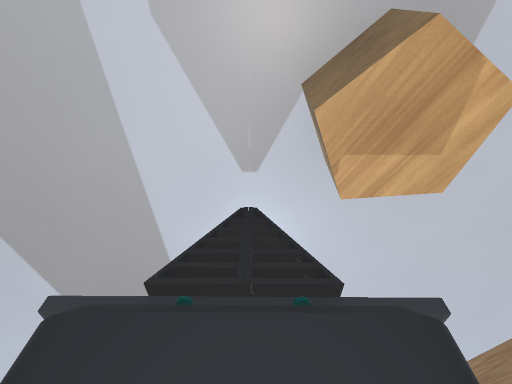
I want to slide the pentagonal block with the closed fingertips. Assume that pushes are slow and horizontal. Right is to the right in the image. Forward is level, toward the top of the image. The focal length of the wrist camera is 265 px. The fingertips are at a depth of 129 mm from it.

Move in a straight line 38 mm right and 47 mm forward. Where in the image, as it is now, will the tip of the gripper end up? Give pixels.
(346, 125)

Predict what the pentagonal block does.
It slides, and turns clockwise by about 15° (seen from above).

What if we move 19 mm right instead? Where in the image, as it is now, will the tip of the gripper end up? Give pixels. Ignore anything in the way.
(288, 216)

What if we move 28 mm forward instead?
(247, 166)

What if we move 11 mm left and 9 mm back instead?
(227, 229)
